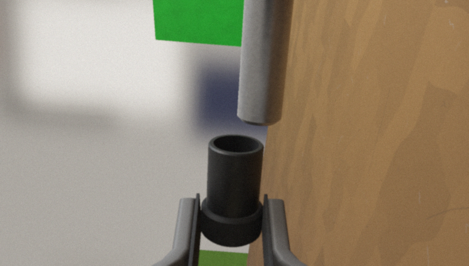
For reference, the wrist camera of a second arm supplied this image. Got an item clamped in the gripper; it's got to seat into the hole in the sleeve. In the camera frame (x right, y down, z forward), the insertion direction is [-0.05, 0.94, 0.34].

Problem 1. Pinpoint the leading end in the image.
(258, 120)
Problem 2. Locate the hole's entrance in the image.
(236, 143)
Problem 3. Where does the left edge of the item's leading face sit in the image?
(241, 119)
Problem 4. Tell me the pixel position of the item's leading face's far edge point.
(258, 115)
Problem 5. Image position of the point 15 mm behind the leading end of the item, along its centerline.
(263, 65)
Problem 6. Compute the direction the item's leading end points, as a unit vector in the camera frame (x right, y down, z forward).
[-0.05, 0.94, 0.34]
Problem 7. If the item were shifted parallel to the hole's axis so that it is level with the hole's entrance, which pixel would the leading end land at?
(256, 145)
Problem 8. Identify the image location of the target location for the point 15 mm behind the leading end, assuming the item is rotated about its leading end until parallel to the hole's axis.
(263, 65)
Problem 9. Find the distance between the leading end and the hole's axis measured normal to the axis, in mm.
5.8
